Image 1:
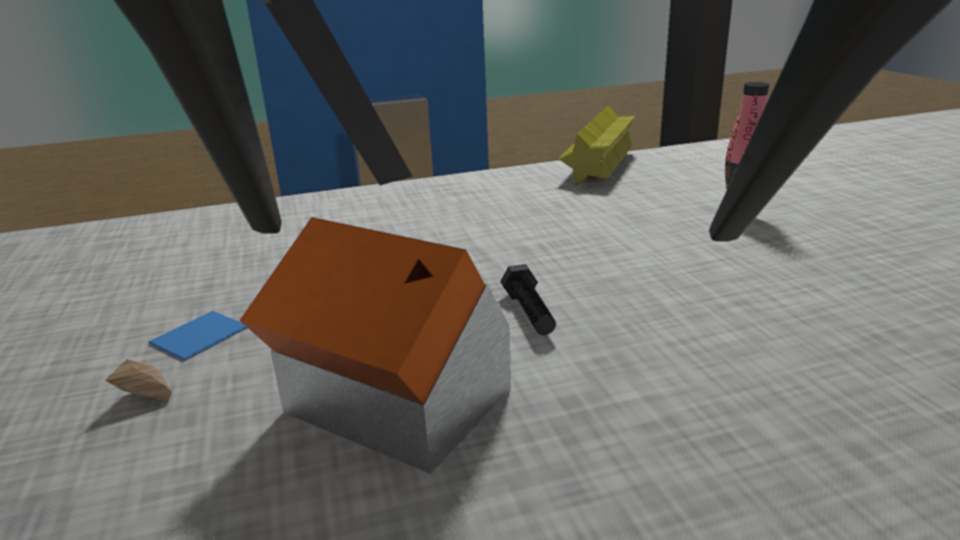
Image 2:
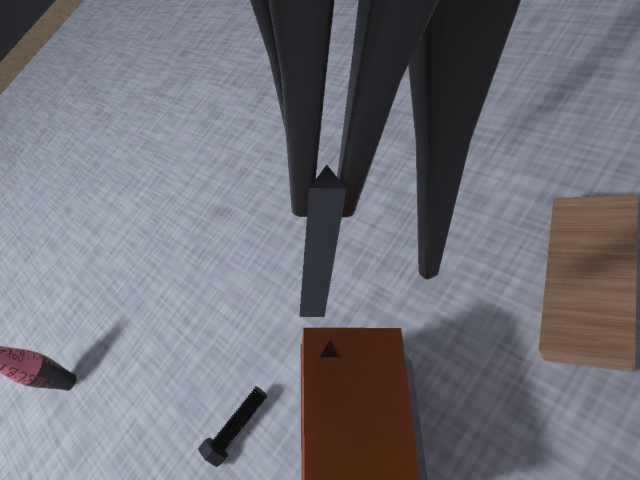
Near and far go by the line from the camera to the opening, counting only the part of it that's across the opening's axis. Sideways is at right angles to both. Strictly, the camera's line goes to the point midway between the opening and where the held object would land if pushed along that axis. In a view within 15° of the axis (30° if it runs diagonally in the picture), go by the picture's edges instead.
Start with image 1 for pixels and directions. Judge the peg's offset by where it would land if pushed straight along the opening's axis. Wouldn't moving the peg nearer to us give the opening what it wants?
Yes
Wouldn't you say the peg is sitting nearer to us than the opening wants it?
No
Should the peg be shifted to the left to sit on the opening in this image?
Yes
